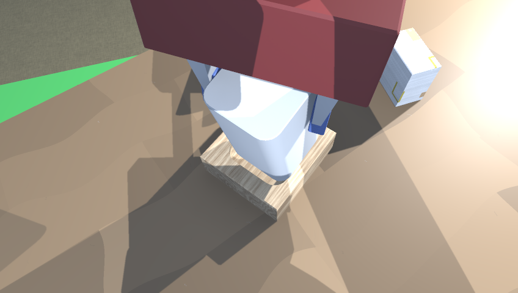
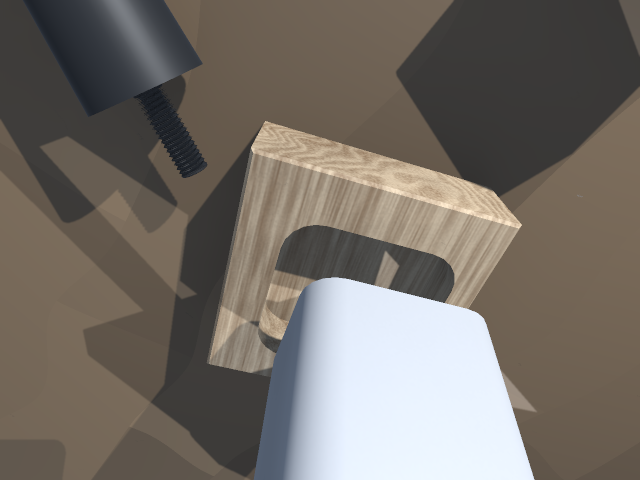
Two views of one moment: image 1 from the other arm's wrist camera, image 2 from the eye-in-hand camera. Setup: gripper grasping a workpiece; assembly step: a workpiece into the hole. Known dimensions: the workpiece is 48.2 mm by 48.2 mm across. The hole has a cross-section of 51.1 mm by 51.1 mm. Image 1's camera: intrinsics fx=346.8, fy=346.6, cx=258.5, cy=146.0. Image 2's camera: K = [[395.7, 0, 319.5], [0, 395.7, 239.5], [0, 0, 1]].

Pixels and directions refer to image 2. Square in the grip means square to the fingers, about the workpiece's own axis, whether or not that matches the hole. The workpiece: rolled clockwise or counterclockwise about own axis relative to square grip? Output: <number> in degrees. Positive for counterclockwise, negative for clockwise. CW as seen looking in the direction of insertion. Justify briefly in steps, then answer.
Across its tip, its midline runs from (288, 328) to (449, 364)
Square in the fingers, that would run from (286, 343) to (458, 350)
So it's rolled about 18° clockwise
Final answer: -18
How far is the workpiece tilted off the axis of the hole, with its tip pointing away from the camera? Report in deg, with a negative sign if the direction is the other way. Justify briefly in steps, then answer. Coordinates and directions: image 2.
Tip at (371, 347)
30 mm back along its center line: (376, 466)
If it were straight, that would be at (383, 454)
The difference has a component of 13.4 px away from the camera
At about 2.65 px/mm, that's 13.4 / 2.65 = 5.1 mm
Its back end leans asin(5.1 / 30) = 10° that way, so its tip points towards the camera
Final answer: -10
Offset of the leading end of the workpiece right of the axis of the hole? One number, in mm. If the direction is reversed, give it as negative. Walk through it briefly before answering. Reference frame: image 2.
Tip at (371, 347), hole at (351, 309)
Gap along the axis ≈ 13.9 mm
Pushed straight in, it lands at (367, 312)
Its miss has a component of 15.7 px right
Scale that way ≈ 3.31 px/mm
Offset = 15.7 / 3.31 = 4.7 mm
Final answer: 4.7
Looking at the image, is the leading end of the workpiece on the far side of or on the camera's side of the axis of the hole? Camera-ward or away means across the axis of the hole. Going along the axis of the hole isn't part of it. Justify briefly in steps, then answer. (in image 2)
Image 2: tip at (371, 347), hole at (351, 309)
Image 1: tip at (275, 141), hole at (270, 146)
Let g be the gap along the axis, d the offset away from image 2's camera, and s the offset to the right in image 2
s ≈ 4.7 mm
In image 2 it looks 10.4 mm out along the axis: 0.66 g + 0.75 d - 0.02 s = 10.4
In image 1 it looks 4.1 mm out along the axis: 0.48 g - 0.85 d - 0.23 s = 4.1
Solving: g = 13.9 mm, d = 1.8 mm
Final answer: Far side
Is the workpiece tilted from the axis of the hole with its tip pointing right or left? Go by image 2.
Right
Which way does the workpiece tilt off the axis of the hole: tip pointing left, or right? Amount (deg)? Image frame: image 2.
Right, 3°
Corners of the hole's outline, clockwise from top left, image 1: (263, 108), (317, 140), (277, 190), (223, 153)
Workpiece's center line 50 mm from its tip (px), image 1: (267, 111)
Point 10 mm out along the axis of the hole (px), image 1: (270, 140)
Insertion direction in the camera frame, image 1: [0.05, 0.48, 0.88]
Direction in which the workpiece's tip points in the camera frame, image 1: [0.15, 0.34, 0.93]
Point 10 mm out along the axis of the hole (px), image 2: (352, 333)
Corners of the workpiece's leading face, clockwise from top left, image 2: (312, 270), (496, 316), (413, 401), (270, 371)
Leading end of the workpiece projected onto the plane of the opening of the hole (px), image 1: (275, 150)
